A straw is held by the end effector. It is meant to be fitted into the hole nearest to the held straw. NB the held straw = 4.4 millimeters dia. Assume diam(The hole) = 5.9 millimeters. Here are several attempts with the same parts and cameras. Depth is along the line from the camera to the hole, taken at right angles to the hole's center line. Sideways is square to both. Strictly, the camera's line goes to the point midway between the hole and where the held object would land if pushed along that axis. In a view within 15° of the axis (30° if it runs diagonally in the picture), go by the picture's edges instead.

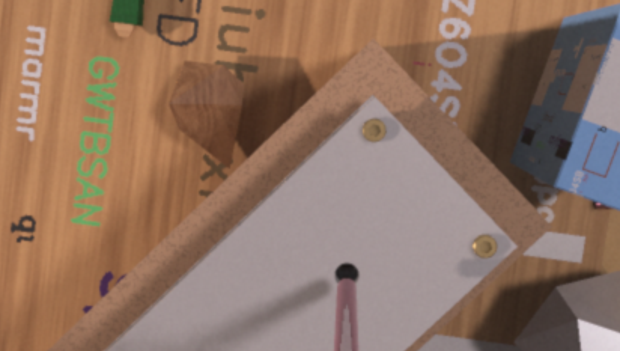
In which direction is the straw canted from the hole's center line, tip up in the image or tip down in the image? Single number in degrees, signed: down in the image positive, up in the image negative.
0
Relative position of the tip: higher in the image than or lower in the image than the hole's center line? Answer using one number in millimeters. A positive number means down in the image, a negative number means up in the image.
0

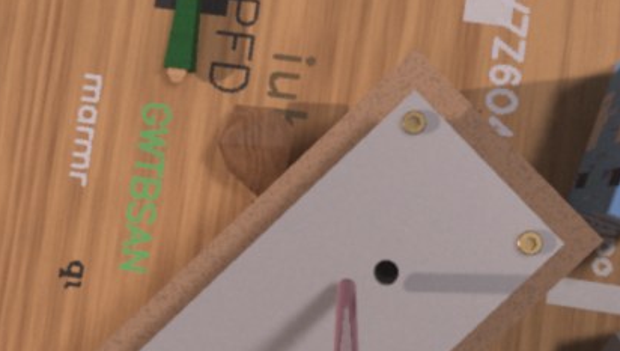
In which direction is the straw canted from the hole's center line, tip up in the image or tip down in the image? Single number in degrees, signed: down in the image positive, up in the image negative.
-8
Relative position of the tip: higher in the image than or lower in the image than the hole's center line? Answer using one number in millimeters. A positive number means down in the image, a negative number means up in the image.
3

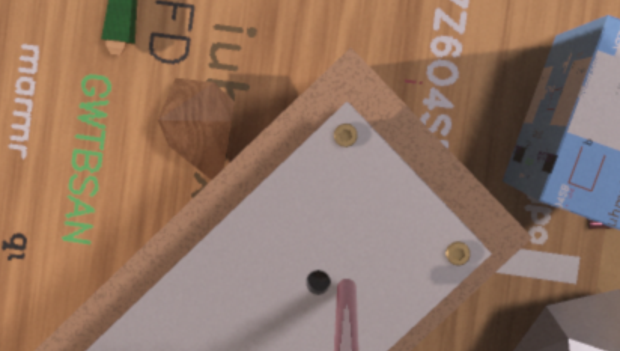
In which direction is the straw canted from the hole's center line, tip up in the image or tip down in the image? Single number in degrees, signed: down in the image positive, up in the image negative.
-2
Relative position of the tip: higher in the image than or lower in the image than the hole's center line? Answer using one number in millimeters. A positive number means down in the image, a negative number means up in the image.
-1

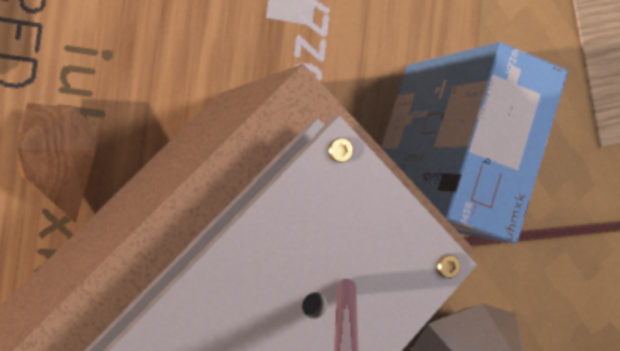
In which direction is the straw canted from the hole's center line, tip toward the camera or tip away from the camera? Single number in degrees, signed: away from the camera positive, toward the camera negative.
15
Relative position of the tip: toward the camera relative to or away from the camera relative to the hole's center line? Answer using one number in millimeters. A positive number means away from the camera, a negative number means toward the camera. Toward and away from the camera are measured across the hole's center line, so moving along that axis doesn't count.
5
